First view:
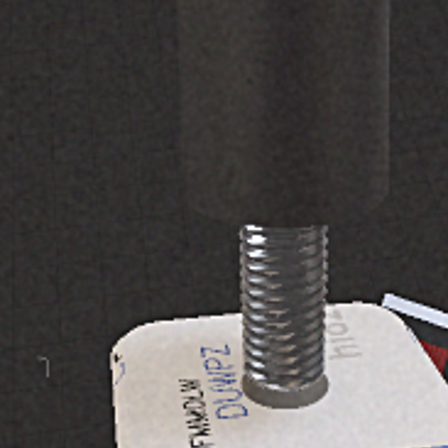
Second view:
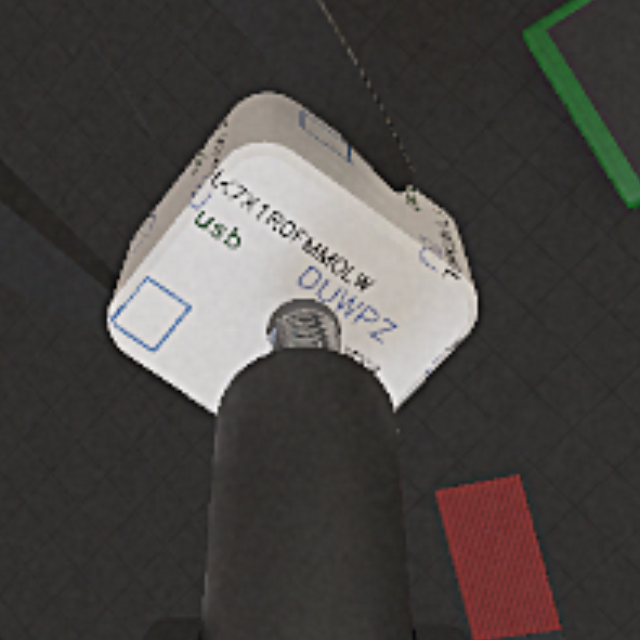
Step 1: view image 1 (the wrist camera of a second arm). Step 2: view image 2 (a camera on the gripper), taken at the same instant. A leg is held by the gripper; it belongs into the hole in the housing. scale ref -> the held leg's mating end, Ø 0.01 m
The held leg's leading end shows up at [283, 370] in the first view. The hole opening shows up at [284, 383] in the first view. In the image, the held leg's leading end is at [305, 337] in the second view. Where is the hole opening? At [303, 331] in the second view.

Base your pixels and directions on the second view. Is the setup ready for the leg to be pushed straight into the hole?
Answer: Yes. It's lined up and straight, so push it straight in.
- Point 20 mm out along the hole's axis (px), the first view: [285, 231]
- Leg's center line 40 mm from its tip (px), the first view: [282, 37]
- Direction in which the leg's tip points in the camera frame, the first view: [0.02, 0.92, 0.39]
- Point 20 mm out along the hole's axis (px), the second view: [303, 403]
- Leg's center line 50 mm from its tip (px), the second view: [306, 560]
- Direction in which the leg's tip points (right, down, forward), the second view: [0.06, -0.37, 0.93]
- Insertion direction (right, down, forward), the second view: [0.07, -0.38, 0.92]
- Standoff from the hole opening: 1.6 mm
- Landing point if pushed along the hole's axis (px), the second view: [305, 332]
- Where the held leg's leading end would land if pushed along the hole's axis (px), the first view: [283, 381]
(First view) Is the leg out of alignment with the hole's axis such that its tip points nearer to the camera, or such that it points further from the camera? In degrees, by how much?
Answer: 0°
